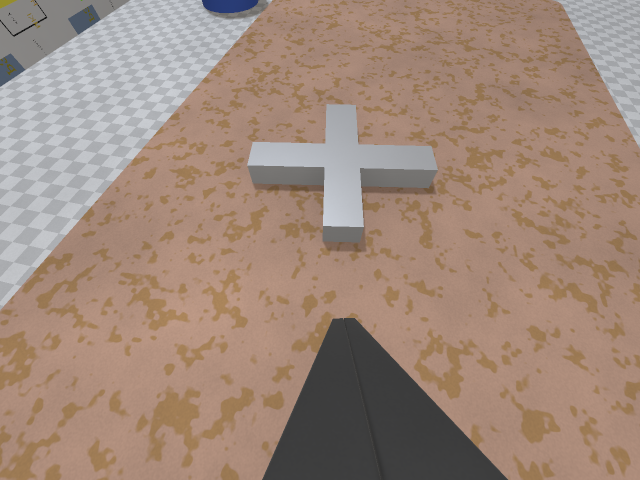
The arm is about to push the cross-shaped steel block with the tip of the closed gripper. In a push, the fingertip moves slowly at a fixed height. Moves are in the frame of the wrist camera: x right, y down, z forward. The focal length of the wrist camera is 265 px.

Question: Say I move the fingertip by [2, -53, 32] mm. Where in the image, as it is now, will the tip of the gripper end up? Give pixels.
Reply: [342, 195]

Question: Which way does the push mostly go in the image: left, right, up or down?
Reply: up

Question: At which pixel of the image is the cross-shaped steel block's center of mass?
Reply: [341, 165]

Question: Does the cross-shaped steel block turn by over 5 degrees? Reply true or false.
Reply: false
